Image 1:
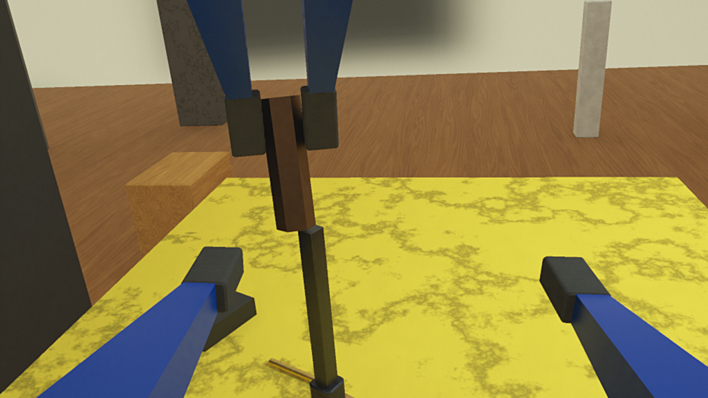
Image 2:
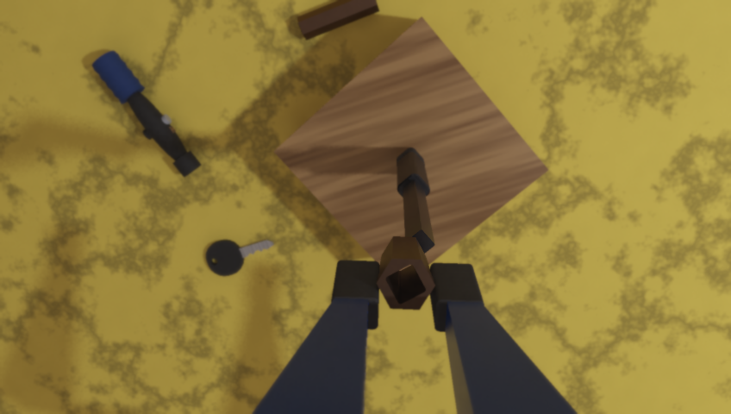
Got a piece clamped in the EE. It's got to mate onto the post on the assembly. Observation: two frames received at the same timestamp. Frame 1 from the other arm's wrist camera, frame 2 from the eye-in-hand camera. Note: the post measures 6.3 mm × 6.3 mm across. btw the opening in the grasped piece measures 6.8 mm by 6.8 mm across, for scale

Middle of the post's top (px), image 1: [310, 228]
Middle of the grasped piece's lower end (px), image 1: [296, 227]
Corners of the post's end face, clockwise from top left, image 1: [296, 230], [309, 222], [324, 227], [311, 234]
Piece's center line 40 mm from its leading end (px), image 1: [280, 102]
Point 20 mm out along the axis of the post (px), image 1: [304, 171]
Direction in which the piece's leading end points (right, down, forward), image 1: [0.11, 0.98, 0.18]
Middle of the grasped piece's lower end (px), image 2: [403, 255]
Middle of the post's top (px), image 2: [420, 243]
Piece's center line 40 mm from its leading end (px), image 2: [405, 282]
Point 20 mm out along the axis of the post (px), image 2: [423, 269]
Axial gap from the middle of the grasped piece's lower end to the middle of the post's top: 2.3 mm
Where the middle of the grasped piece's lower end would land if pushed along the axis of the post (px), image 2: [403, 252]
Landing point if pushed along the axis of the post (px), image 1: [297, 234]
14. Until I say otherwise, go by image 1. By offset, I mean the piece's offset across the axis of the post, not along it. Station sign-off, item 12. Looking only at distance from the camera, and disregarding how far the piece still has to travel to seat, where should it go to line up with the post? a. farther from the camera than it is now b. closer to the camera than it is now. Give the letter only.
a
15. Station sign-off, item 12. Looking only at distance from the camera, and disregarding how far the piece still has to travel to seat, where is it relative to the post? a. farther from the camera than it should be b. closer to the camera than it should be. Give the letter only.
b
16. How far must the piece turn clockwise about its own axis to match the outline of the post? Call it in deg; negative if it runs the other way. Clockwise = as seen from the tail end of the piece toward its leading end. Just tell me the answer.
-13
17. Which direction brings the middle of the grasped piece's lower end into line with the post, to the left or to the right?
Right
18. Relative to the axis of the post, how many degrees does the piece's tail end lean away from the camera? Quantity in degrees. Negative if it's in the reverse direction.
12
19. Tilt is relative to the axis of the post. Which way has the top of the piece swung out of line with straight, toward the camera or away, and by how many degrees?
Away from the camera, 12°
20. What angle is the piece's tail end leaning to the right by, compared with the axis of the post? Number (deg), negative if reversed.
-1
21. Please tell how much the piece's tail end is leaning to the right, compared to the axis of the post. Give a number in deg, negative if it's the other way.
-1
